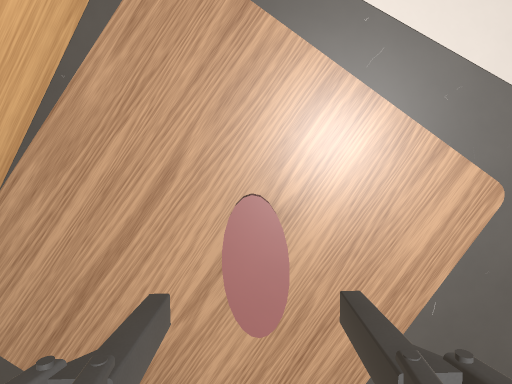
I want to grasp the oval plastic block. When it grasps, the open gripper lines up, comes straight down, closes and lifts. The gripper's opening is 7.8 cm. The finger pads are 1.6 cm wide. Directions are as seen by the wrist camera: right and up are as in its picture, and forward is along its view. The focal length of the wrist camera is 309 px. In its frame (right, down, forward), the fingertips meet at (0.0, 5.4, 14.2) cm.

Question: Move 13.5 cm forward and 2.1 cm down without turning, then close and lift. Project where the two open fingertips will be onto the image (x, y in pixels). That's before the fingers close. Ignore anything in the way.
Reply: (212, 275) and (299, 274)

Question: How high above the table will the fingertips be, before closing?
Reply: 1.0 cm

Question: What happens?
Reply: It's held firmly, and lifts cleanly.
